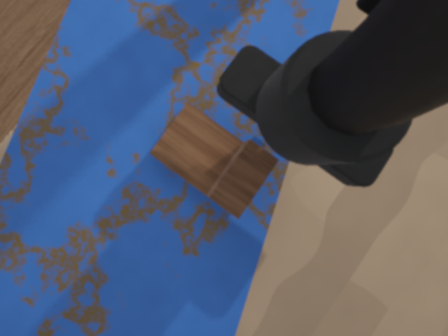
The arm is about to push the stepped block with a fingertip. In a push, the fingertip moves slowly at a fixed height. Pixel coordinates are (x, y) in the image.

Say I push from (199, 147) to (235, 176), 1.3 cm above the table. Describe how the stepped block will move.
It slides along with almost no turn.

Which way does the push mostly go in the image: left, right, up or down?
right
